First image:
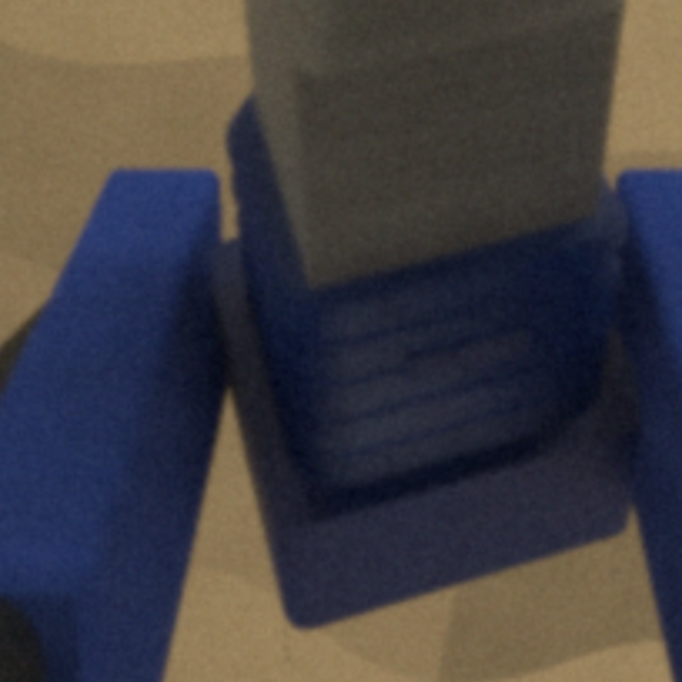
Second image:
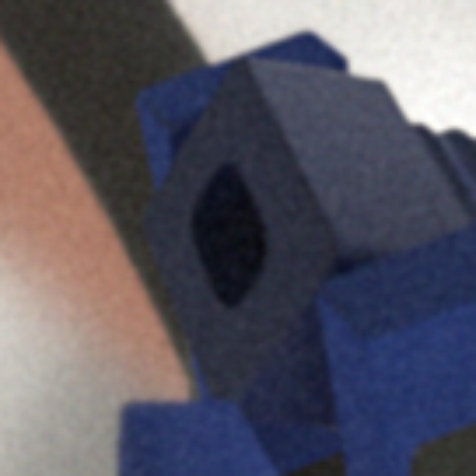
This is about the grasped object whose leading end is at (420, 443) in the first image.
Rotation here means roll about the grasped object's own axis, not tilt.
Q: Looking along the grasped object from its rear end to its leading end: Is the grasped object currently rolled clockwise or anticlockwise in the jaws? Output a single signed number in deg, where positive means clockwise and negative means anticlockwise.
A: -17

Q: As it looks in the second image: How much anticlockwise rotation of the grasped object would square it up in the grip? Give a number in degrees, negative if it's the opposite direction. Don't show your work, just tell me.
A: +17

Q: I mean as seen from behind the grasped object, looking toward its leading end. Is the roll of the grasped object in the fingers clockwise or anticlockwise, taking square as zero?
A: anticlockwise
